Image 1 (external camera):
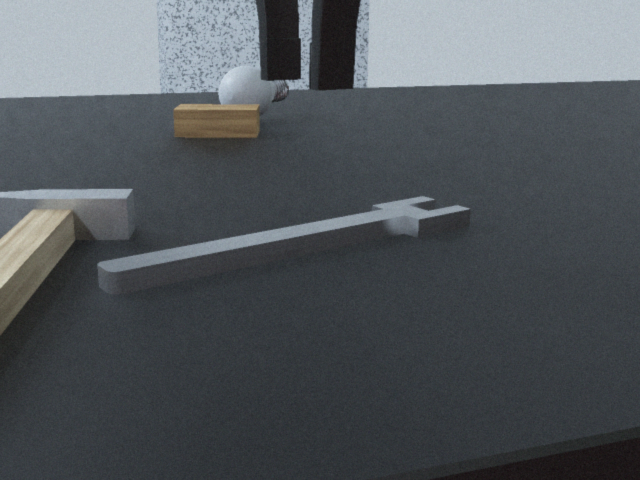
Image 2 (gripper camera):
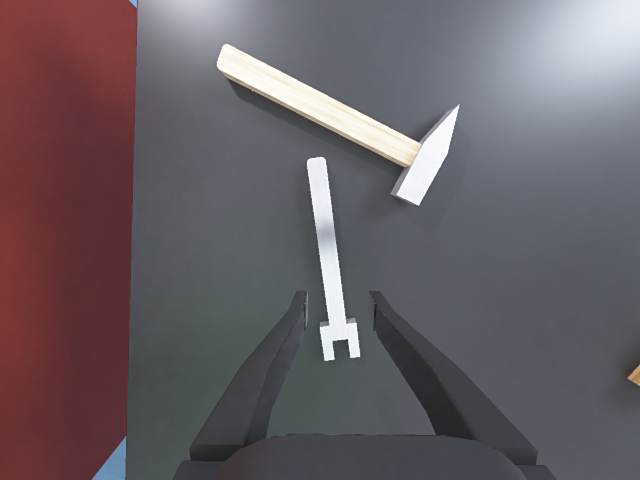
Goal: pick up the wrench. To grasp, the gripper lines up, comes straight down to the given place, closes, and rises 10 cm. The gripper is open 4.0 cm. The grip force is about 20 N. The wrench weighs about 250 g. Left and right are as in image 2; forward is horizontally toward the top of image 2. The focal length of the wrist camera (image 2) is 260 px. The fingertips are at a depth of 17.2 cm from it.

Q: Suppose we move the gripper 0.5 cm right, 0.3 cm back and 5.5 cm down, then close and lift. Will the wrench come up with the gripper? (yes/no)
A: no

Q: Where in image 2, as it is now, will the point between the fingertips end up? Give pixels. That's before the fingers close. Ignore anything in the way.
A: (340, 278)

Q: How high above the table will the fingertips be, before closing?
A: 2.0 cm

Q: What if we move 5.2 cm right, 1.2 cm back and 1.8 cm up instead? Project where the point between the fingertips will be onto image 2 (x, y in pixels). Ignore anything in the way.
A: (426, 335)

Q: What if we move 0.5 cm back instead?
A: (338, 310)

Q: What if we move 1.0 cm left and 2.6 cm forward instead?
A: (323, 265)

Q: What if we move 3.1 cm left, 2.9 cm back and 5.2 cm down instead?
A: (298, 307)

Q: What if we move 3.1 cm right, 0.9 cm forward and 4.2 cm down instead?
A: (374, 270)

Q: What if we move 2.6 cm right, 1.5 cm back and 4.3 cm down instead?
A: (365, 297)
